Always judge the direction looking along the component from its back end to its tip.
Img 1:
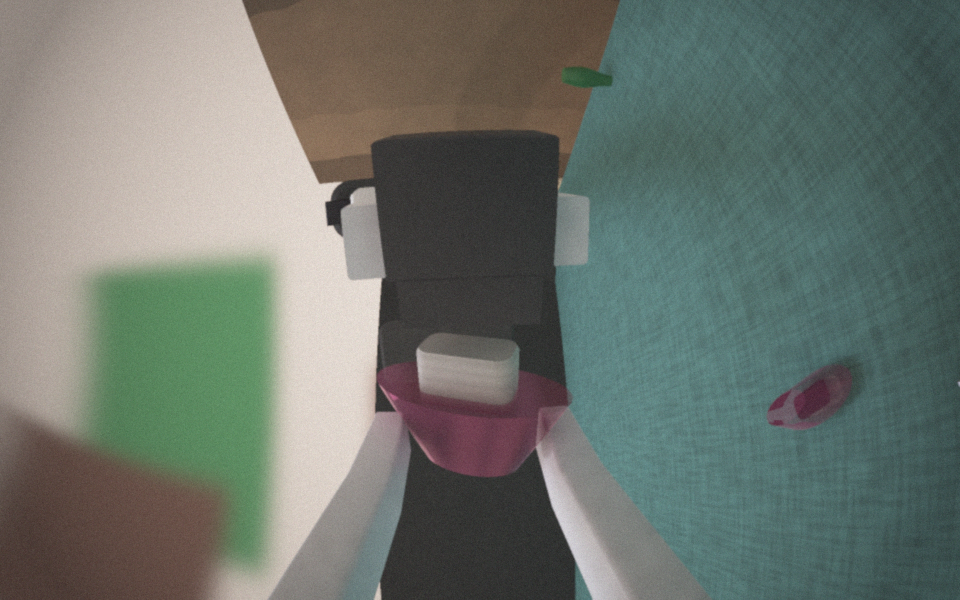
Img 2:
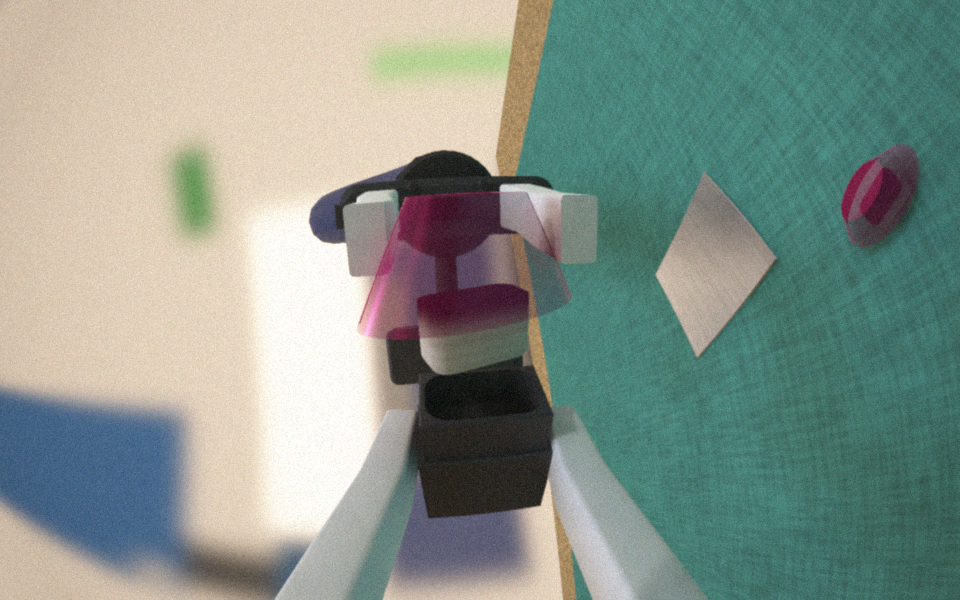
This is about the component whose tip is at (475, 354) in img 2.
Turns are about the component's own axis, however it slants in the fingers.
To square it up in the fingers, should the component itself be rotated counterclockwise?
no
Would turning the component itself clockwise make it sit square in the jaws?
yes
